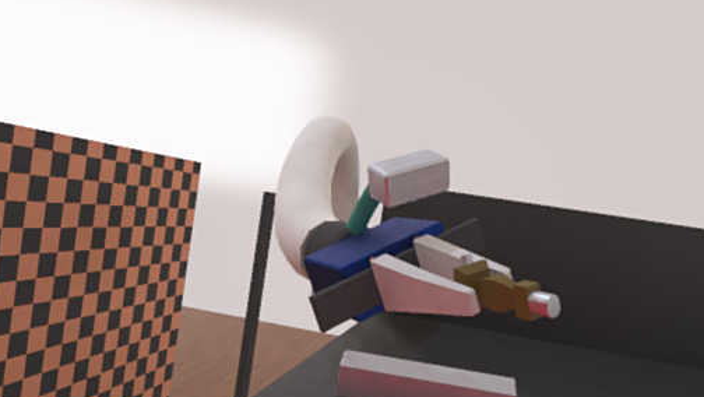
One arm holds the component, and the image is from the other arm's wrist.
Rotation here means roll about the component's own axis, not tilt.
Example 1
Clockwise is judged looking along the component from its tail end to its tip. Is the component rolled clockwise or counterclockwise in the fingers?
Counterclockwise
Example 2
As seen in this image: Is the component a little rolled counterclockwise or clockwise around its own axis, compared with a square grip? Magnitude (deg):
9° clockwise
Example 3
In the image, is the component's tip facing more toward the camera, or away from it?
Toward
